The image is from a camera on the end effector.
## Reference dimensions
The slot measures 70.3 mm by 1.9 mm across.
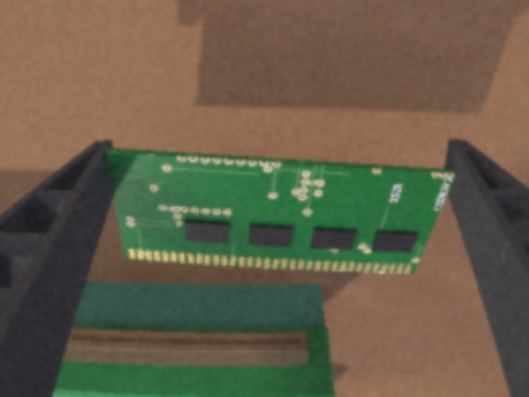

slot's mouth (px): (167, 340)
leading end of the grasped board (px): (270, 266)
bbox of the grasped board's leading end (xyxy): [130, 253, 408, 274]
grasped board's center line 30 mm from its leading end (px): (281, 179)
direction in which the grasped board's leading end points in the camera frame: [-0.08, 0.71, 0.70]
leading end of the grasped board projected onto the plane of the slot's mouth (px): (268, 333)
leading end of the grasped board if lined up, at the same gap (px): (155, 273)
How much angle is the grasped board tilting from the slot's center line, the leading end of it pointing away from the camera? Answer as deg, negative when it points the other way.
+8
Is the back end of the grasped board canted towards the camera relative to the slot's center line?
yes
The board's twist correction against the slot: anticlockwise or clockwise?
The twist correction is anticlockwise.
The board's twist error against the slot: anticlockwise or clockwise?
The twist error is clockwise.
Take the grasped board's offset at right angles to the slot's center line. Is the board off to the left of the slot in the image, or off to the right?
It's off to the right.
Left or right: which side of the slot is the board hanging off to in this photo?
right
